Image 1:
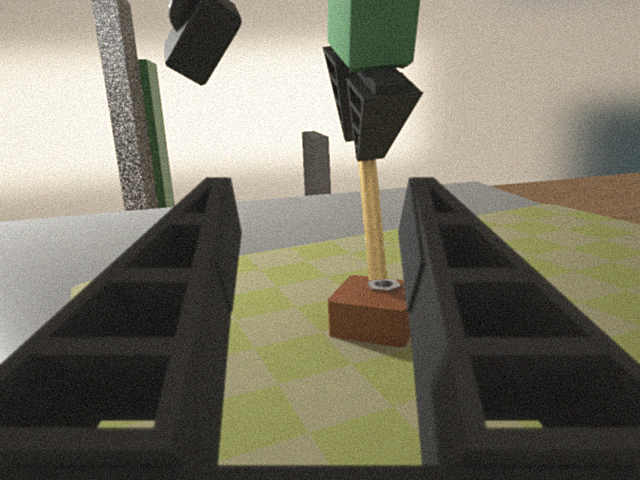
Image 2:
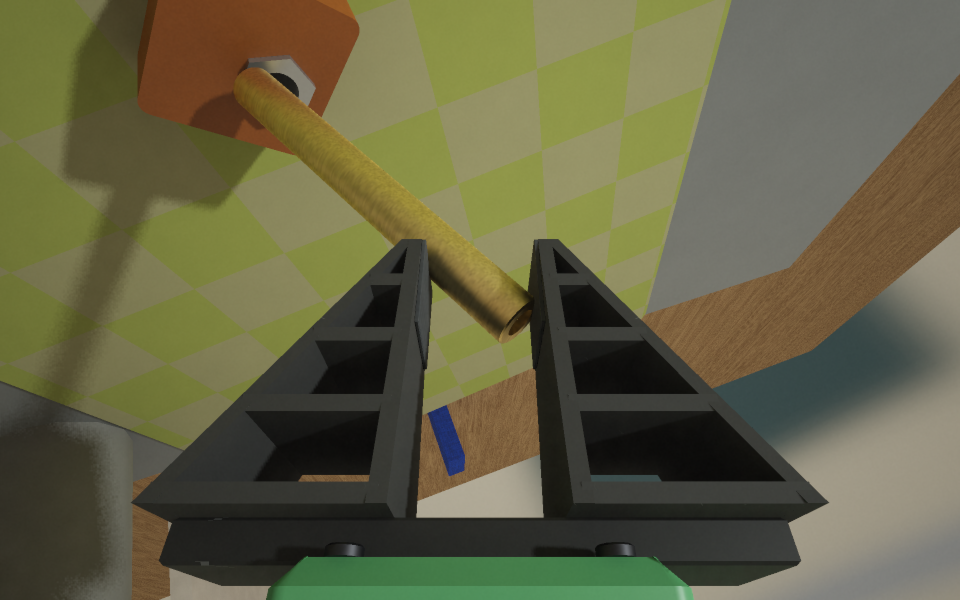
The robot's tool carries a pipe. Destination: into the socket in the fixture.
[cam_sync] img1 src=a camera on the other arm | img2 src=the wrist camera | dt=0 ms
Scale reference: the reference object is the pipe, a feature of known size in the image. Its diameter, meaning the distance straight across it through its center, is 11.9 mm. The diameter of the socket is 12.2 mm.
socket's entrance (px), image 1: [384, 283]
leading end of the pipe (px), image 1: [378, 279]
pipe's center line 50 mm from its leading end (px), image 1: [371, 202]
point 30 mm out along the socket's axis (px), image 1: [383, 240]
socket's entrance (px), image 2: [277, 92]
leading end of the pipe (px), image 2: [254, 88]
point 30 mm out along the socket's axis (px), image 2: [293, 154]
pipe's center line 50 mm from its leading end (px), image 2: [363, 184]
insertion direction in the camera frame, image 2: [-0.36, -0.77, 0.52]
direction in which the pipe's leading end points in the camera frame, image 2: [-0.70, -0.62, 0.35]
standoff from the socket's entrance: 5.7 mm
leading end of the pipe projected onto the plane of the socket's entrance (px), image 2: [251, 77]
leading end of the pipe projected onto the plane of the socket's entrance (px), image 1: [378, 287]
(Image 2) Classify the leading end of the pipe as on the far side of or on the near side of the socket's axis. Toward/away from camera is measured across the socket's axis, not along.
near side
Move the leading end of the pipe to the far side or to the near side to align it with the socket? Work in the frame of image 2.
far side
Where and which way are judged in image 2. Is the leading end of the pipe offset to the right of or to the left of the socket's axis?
left
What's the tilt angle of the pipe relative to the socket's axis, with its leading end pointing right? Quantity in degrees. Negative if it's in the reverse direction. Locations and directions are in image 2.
-24
